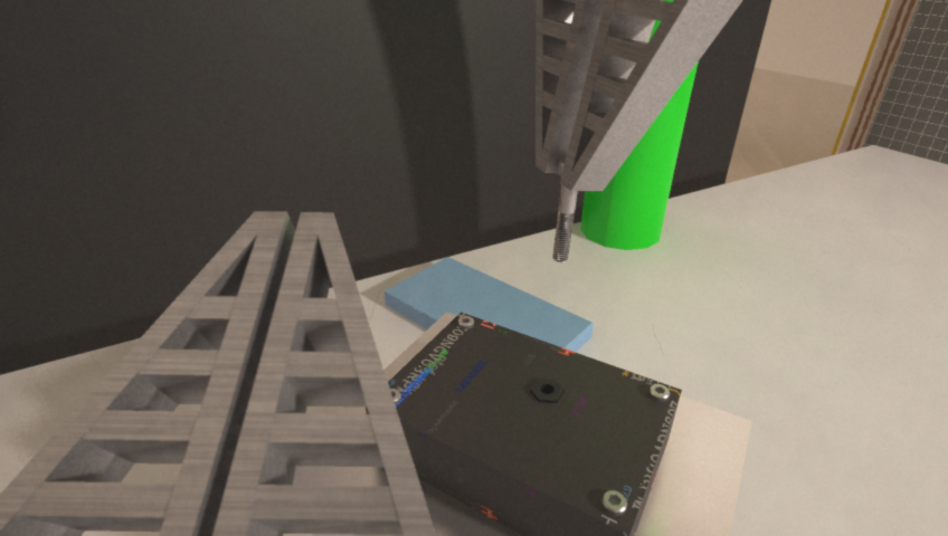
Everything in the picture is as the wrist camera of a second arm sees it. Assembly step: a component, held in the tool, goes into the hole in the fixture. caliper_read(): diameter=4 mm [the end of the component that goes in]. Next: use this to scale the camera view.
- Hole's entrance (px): [547, 388]
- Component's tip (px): [560, 258]
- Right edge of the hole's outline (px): [554, 389]
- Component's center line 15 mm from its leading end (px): [567, 205]
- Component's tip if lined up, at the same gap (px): [558, 259]
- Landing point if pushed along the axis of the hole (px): [548, 388]
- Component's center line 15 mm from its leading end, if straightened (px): [564, 204]
